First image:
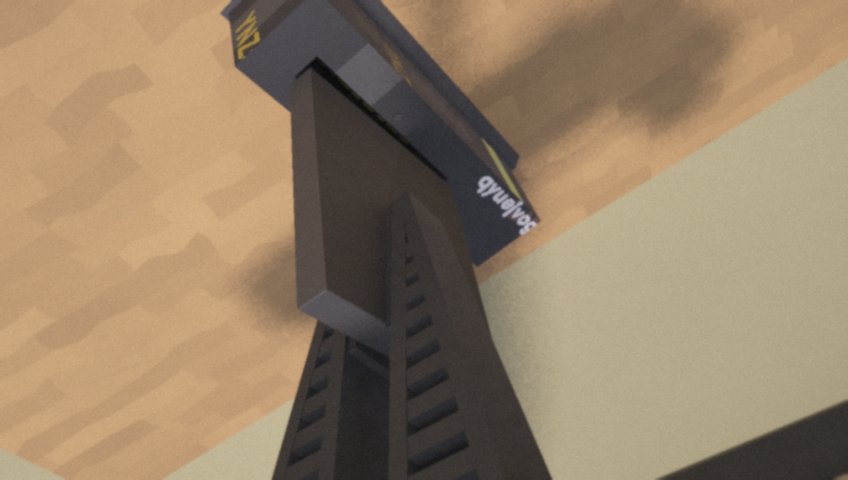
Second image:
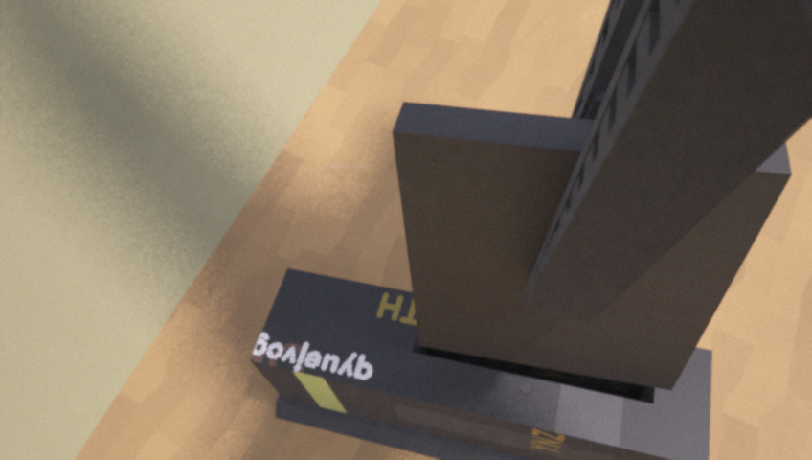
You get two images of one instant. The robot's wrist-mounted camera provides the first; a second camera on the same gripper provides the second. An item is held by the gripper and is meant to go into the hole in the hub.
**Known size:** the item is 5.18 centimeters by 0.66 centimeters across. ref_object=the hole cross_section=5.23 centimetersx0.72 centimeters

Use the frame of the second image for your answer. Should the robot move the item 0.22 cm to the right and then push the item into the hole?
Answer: Not yet. That move goes the wrong way. Tilt the item's tail end 7° toward the viewer, pivoting on its leading end. Twist it 2° clockwise, as seen from its tail end. Move the item 0.22 cm to the left. Then push it straight in.

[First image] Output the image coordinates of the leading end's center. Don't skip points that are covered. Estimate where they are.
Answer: [378, 140]

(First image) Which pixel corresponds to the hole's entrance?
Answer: [378, 132]

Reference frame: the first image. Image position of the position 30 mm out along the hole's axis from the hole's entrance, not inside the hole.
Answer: [406, 206]

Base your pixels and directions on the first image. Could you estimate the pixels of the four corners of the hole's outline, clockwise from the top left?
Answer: [294, 76], [317, 55], [448, 178], [428, 194]

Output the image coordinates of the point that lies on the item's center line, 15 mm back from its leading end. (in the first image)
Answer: [385, 182]

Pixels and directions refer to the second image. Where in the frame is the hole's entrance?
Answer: [530, 361]

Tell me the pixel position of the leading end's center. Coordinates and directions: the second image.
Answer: [542, 353]

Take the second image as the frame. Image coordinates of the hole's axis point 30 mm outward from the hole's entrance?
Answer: [538, 302]

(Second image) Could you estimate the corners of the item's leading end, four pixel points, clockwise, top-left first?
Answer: [426, 320], [671, 361], [671, 391], [419, 346]

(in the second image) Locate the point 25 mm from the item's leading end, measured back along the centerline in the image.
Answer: [553, 287]

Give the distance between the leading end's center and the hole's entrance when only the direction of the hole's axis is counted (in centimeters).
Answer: 0.61 cm

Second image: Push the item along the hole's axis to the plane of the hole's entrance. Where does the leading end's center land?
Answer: [540, 363]

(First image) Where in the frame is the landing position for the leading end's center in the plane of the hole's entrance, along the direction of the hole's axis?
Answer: [373, 127]

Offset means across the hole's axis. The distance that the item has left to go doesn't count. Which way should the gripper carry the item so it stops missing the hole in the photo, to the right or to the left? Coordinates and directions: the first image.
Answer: It should carry it to the right.

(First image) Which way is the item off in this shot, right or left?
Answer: It's off to the left.
